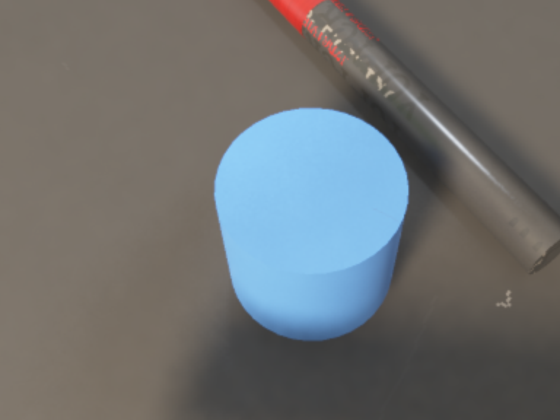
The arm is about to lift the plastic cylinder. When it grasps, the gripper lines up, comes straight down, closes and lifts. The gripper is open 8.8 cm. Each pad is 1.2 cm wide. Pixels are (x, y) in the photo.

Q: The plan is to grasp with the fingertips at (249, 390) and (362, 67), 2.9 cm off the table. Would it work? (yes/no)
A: yes
